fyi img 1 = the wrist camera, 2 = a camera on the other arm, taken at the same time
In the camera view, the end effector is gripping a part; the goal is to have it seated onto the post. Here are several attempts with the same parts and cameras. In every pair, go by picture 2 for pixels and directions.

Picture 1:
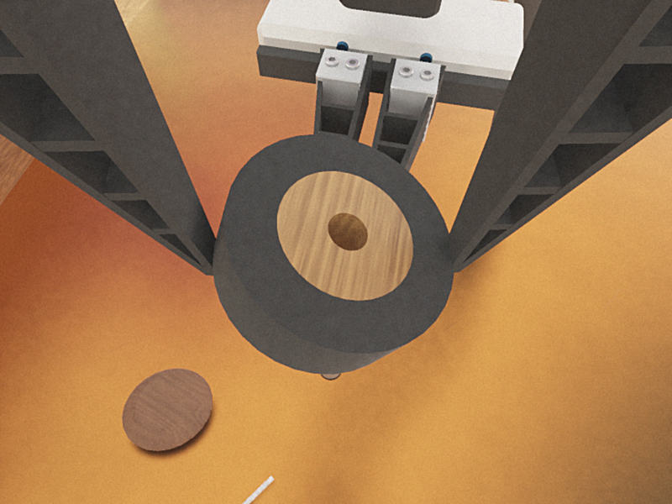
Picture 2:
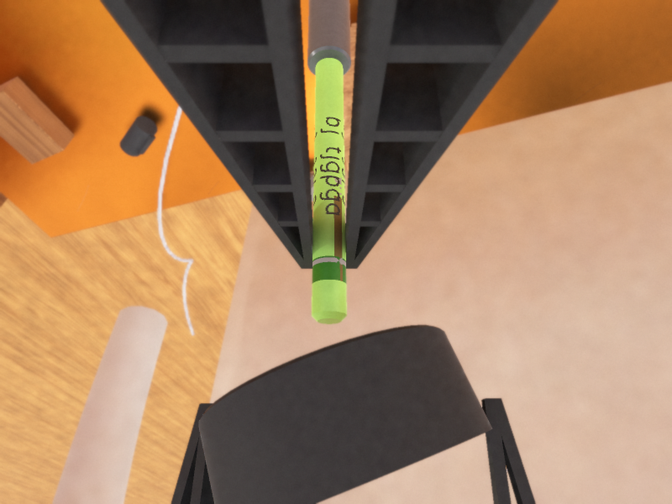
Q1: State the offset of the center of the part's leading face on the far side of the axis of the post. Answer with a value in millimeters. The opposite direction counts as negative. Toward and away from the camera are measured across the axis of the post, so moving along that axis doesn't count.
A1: +5
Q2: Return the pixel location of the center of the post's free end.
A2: (329,321)
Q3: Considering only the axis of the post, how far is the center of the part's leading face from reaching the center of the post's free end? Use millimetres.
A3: 11 mm

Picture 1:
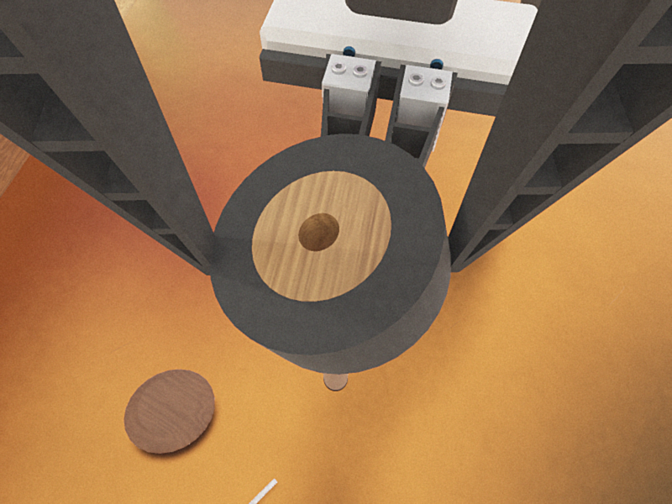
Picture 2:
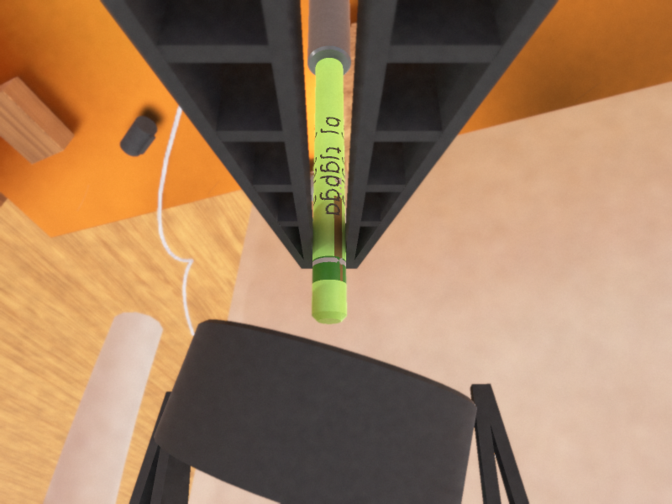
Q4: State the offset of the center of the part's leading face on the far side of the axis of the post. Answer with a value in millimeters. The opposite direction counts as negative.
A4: -5
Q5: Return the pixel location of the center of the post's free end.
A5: (329,321)
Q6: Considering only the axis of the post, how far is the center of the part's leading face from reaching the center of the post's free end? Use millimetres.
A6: 9 mm
